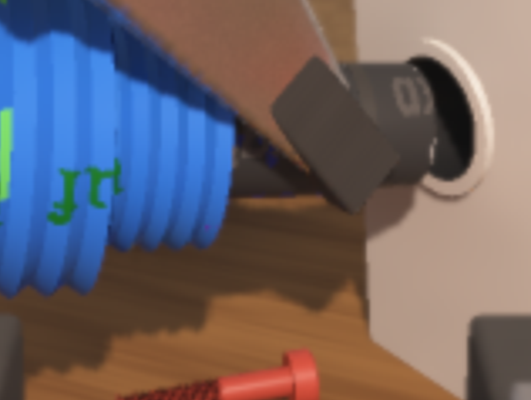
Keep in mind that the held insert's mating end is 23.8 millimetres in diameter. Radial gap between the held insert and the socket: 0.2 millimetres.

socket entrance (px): (433, 117)
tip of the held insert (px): (410, 124)
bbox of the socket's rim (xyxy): [394, 58, 474, 178]
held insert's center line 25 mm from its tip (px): (290, 125)
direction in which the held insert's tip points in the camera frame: [0.95, 0.05, 0.30]
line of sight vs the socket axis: 53°
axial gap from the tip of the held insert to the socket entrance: 6 mm
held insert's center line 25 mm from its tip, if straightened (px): (306, 155)
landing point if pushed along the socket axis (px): (433, 117)
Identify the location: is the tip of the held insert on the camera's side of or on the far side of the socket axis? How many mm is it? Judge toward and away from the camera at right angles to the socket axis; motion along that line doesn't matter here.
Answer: 0 mm
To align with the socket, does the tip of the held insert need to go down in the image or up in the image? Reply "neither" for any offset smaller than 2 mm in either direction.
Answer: neither
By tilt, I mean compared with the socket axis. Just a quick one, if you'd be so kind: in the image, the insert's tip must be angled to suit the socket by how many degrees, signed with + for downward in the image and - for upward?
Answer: -14°
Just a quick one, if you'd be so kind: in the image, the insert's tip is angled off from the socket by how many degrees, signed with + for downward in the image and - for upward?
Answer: +14°
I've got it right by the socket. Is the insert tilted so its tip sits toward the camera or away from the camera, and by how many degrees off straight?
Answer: Tip toward the camera, 10°
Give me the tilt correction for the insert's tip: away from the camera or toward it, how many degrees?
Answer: Away from the camera, 10°
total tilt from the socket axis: 18°
